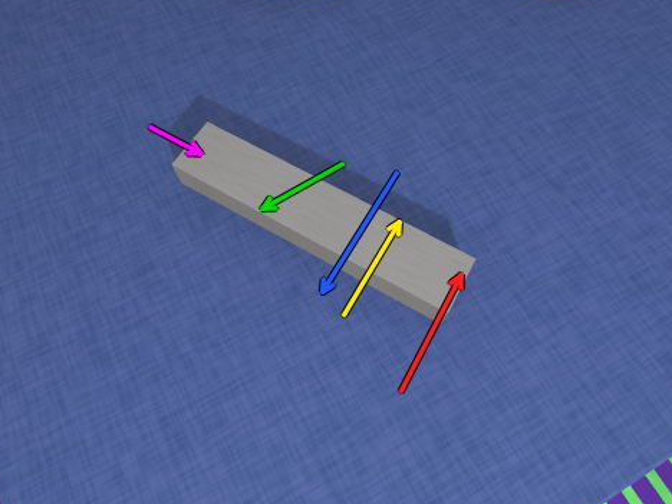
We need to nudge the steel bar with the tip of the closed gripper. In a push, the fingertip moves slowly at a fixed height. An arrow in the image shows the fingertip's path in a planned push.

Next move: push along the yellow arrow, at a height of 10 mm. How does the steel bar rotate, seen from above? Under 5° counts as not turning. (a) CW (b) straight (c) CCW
c
